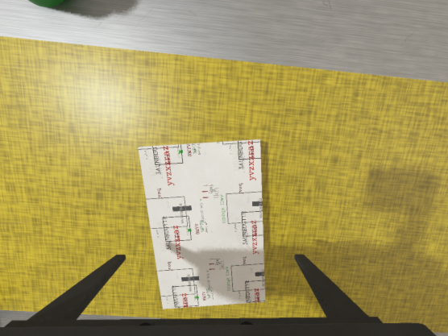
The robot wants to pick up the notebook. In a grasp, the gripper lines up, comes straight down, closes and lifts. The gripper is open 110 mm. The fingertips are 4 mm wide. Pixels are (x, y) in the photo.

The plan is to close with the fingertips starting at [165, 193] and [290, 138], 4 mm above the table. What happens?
A finger hits the notebook on the way in.
